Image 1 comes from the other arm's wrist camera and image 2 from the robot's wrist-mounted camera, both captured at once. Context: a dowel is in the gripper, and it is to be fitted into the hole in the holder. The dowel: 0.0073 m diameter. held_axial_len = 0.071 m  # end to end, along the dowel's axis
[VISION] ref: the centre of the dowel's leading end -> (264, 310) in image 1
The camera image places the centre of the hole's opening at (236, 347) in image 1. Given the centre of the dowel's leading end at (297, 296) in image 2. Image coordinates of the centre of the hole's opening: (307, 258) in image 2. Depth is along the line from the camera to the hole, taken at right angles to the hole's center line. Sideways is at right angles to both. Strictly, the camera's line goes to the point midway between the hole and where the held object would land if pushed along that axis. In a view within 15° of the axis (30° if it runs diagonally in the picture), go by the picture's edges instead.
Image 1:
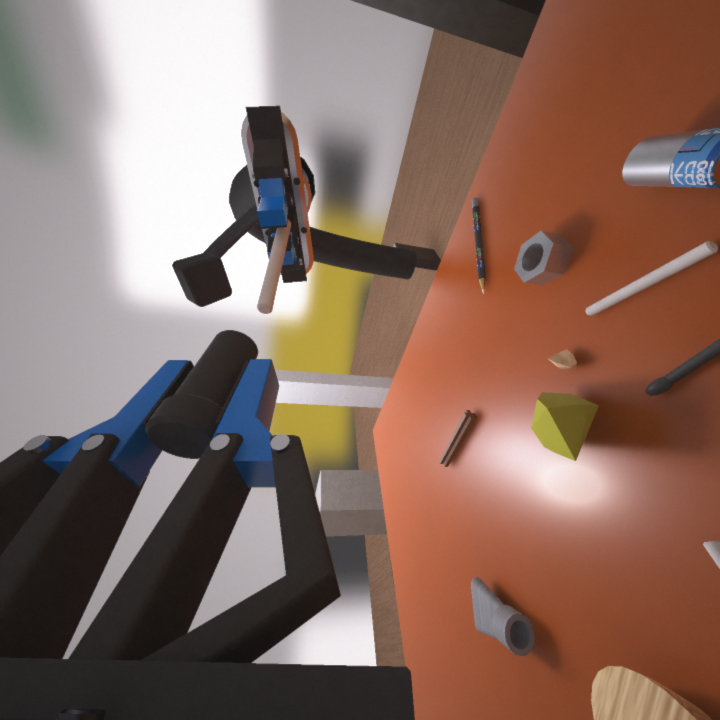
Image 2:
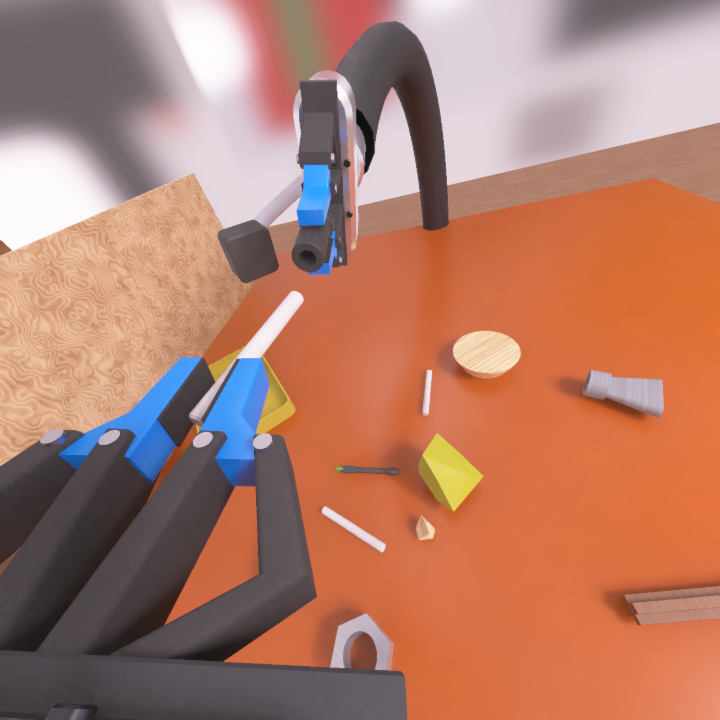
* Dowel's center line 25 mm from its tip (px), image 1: (272, 274)
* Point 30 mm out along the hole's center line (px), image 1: (258, 309)
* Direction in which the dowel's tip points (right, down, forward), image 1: [0.00, 0.84, -0.54]
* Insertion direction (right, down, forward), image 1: [-0.02, 0.64, -0.77]
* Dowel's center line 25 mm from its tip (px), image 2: (270, 330)
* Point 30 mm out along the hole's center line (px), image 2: (297, 293)
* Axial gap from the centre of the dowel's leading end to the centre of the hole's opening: 27 mm
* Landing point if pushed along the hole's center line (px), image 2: (306, 265)
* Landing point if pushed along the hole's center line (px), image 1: (245, 344)
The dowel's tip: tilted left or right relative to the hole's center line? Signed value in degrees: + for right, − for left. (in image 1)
11
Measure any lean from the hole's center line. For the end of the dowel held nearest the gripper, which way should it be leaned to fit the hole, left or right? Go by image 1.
right
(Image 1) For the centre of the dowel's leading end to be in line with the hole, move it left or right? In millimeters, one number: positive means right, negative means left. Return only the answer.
-2
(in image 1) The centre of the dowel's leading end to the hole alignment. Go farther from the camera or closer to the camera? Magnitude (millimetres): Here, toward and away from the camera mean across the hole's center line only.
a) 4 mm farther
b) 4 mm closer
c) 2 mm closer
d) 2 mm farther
a
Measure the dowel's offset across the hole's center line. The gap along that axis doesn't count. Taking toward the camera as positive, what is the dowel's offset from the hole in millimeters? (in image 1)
4 mm
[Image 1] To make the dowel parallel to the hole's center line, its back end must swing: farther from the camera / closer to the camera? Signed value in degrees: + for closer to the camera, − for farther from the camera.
-14
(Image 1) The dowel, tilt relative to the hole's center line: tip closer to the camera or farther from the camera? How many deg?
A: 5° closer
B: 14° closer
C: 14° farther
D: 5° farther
C
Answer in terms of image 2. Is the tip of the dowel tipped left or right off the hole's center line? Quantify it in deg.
16° right
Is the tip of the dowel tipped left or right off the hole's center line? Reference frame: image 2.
Right
